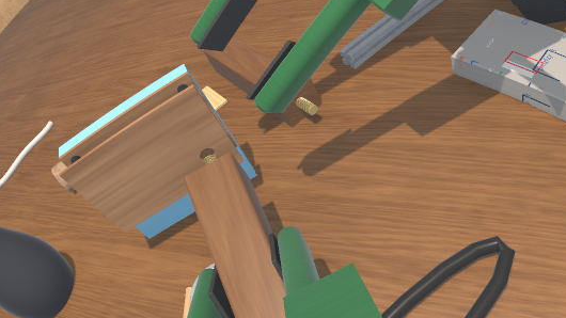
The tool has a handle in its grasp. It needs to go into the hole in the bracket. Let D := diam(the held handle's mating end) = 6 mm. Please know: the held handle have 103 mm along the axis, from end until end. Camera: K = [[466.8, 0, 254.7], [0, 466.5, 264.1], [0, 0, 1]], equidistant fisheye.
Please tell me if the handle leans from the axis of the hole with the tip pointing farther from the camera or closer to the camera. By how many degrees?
Closer, 9°

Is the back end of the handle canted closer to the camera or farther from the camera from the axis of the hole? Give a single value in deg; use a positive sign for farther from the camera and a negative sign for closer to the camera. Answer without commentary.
+9

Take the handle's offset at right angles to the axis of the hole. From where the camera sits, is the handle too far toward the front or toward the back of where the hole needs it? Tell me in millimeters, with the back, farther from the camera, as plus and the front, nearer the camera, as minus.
-1 mm

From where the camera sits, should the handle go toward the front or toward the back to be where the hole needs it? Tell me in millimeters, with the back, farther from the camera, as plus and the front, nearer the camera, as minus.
+1 mm
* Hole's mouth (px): (207, 154)
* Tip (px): (209, 159)
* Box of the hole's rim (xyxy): [200, 148, 214, 160]
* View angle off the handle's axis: 49°
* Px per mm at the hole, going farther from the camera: 1.7
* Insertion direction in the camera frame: [-0.31, -0.75, 0.58]
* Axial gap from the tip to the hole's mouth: 5 mm
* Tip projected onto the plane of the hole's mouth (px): (207, 152)
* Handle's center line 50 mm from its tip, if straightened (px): (243, 243)
